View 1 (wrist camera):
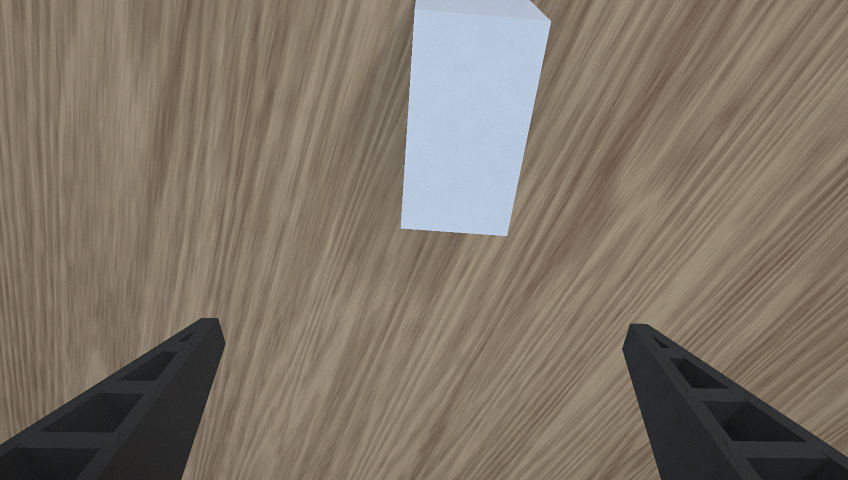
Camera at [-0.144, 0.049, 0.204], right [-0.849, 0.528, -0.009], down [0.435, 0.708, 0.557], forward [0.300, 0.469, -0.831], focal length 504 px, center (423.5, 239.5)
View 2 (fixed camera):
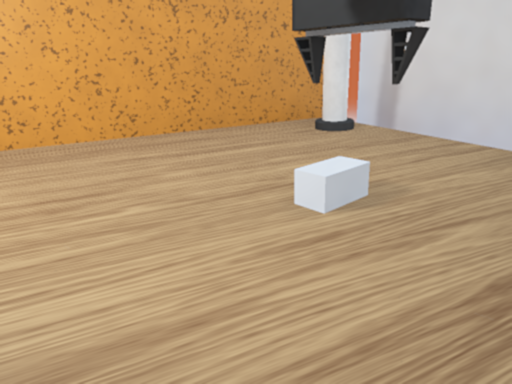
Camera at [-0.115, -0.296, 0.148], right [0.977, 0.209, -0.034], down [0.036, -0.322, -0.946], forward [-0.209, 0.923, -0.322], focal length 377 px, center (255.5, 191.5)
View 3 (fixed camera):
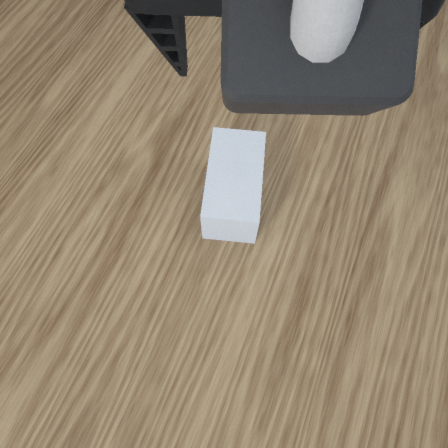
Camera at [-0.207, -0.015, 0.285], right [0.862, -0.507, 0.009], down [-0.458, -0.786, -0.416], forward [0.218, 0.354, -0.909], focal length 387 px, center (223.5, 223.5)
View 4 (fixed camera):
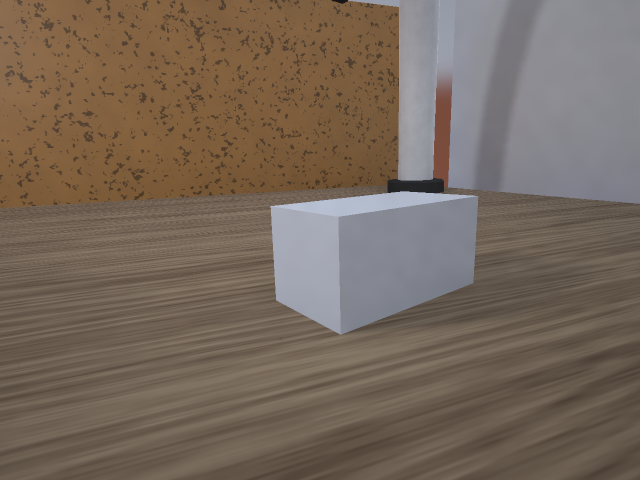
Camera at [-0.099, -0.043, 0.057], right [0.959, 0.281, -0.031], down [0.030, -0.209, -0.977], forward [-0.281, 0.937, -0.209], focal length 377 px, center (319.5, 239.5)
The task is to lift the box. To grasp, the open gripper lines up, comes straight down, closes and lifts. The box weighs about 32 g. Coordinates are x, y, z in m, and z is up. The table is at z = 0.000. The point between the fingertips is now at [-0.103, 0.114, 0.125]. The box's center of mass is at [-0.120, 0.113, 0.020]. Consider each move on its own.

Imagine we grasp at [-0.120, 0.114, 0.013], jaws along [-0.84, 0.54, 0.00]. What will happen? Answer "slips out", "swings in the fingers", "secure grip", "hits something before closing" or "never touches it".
secure grip

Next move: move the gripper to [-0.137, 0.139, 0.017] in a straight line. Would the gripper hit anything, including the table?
Yes.

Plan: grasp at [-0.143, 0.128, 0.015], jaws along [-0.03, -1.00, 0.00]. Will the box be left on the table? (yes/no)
yes

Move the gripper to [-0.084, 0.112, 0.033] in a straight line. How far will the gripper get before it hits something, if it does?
About 0.088 m

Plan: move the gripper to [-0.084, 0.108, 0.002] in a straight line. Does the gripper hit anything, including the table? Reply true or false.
true

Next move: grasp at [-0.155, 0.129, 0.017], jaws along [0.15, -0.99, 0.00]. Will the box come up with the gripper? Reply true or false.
false

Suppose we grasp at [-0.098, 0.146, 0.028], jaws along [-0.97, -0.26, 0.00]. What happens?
It slips out as the fingers close.

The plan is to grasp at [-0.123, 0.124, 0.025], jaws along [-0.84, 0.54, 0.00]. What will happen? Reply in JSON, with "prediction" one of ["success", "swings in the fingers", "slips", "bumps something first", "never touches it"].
{"prediction": "success"}

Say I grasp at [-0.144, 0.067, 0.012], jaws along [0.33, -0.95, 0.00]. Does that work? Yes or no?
No

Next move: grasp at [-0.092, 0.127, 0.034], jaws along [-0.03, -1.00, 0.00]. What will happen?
It slips out as the fingers close.

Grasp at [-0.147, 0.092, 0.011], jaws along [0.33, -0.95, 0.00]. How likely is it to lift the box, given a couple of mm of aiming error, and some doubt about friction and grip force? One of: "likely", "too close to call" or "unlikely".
unlikely
